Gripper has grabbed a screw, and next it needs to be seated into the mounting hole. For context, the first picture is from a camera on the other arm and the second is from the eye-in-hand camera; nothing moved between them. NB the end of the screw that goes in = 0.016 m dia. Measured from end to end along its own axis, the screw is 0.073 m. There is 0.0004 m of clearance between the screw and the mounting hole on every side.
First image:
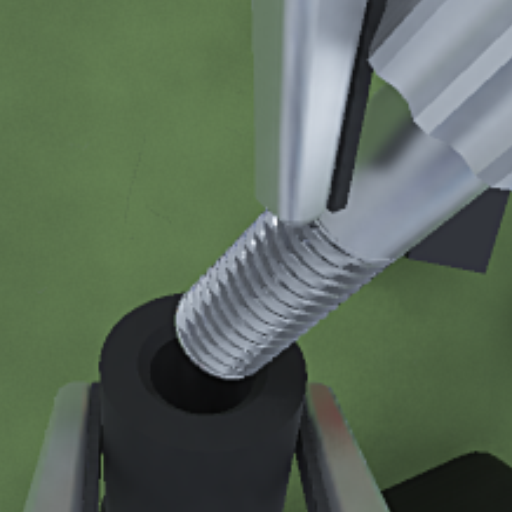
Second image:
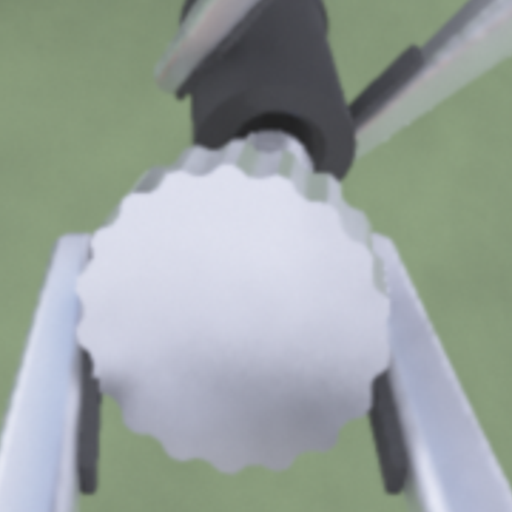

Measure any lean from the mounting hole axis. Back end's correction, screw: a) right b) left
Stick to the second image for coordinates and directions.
a
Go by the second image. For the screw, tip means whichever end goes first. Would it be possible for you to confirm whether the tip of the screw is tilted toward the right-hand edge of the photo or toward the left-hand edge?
It is tilted toward the right-hand edge.
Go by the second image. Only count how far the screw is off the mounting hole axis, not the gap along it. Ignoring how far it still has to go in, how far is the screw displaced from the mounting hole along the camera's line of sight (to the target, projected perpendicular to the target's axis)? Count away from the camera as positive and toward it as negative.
-1.8 mm
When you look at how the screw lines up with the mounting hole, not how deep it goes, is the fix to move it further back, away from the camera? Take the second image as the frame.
Yes
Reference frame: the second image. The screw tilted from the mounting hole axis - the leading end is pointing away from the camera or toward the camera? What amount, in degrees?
27.5 degrees away
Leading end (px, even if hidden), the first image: (219, 333)
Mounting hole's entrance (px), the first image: (202, 363)
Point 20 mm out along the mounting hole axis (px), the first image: (209, 269)
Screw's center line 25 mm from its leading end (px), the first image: (309, 250)
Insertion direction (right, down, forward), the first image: [0.00, 0.81, 0.59]
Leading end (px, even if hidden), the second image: (271, 169)
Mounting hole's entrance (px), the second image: (274, 151)
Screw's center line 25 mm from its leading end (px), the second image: (260, 206)
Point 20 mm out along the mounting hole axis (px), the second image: (286, 220)
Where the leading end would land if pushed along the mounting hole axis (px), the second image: (267, 145)
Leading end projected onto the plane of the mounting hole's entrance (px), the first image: (216, 365)
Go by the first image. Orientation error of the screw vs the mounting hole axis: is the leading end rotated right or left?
Left
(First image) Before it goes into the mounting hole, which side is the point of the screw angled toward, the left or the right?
It's angled toward the left.
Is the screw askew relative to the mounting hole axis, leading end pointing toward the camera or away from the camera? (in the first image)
Away
